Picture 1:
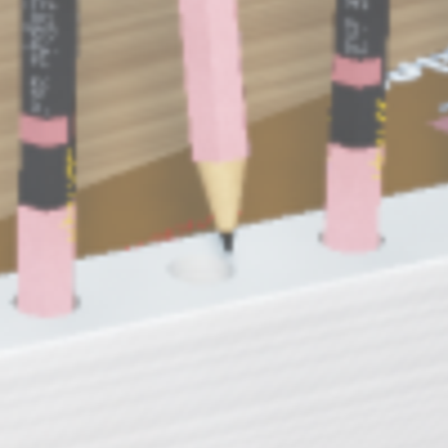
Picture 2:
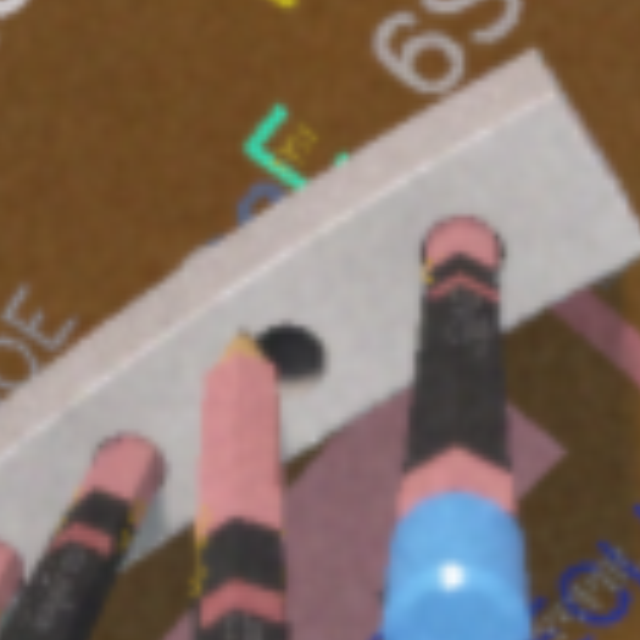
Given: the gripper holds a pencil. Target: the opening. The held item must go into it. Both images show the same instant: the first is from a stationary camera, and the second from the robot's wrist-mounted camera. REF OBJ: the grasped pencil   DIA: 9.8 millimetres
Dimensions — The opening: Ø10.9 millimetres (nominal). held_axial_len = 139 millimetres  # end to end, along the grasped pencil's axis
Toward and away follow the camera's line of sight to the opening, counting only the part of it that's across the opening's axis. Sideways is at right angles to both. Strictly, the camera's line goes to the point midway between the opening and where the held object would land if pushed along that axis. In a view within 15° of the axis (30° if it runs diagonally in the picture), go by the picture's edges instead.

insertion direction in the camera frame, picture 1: [0.02, 0.91, 0.41]

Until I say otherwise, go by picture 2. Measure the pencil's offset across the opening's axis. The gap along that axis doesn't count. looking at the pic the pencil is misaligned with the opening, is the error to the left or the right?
to the left
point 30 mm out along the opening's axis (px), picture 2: (258, 441)
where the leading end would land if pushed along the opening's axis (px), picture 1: (227, 289)
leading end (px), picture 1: (228, 252)

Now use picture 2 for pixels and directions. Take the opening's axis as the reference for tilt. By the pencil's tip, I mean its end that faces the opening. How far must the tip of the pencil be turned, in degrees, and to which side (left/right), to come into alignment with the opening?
10 degrees, right

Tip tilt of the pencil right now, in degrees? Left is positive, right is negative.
+10°
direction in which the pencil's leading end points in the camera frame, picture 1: [0.11, 0.96, 0.25]

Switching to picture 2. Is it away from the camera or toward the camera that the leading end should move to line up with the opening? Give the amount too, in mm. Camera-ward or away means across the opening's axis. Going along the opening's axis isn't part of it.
away, 4.1 mm
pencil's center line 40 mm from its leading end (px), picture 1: (208, 5)

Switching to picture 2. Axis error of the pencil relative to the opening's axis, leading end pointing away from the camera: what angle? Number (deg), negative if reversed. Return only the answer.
-5

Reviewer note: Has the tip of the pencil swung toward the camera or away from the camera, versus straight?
The tip has swung 5° toward the camera.
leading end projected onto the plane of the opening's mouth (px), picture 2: (249, 317)
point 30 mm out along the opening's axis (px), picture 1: (206, 97)
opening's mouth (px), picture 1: (201, 269)
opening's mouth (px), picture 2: (287, 361)
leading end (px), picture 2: (243, 331)
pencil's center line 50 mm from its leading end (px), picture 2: (240, 541)

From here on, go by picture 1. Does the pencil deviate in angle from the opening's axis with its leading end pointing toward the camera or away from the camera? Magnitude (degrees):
toward, 9 deg

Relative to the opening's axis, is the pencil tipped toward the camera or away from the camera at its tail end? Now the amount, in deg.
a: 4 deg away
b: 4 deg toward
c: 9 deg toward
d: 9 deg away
d
